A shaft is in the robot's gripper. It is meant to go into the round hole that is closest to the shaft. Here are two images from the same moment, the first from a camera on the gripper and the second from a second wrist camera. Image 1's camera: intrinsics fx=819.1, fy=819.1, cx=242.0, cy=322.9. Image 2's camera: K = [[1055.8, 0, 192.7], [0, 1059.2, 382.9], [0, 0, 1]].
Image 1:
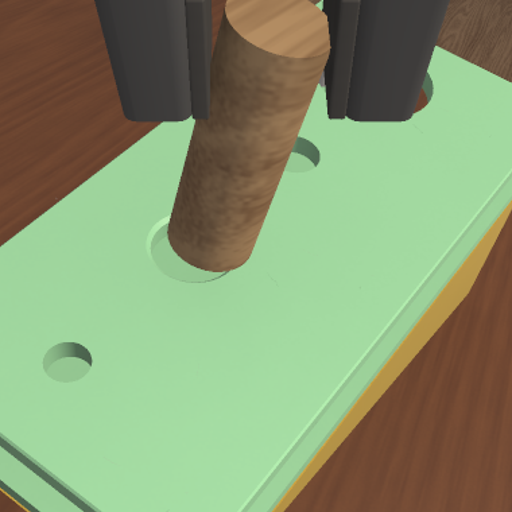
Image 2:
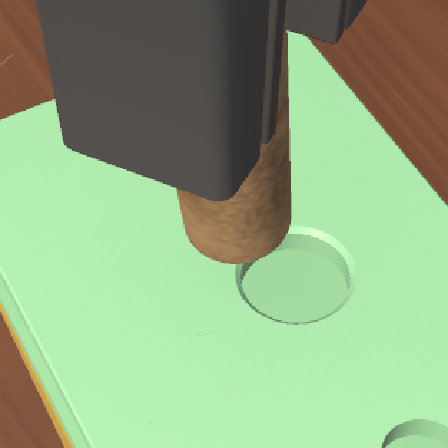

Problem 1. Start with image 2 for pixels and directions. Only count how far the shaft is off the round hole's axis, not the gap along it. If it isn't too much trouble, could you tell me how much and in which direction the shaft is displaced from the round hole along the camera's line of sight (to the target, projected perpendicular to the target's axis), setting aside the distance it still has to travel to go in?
0.9 mm away from the camera
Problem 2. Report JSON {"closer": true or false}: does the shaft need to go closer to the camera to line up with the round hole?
{"closer": true}
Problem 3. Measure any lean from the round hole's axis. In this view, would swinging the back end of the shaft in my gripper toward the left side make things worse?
Yes
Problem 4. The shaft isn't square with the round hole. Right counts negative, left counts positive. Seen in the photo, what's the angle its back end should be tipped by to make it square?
-3°
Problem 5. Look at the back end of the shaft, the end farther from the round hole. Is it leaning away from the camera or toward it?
Toward it
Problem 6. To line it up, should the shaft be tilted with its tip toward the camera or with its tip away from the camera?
Tilt it 8° with its tip toward the camera.
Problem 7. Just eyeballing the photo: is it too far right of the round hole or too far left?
It's too far left.
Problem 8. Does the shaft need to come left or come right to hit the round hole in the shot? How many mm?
Right, 8.5 mm
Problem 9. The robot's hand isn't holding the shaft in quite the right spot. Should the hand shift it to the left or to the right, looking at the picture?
It should shift it to the right.
